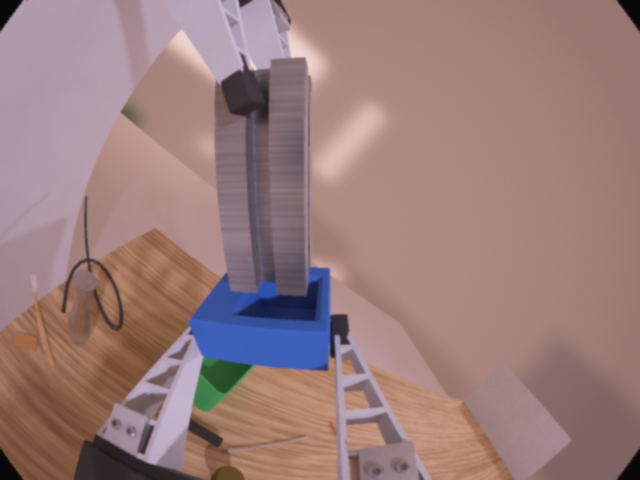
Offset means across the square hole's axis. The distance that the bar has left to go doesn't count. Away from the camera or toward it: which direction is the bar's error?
Away from the camera.
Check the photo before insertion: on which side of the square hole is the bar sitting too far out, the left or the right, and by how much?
The left, 2.2 mm
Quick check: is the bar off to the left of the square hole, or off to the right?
It's off to the left.
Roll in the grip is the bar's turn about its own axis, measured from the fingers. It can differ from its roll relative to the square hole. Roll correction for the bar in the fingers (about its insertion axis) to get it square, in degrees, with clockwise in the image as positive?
11°
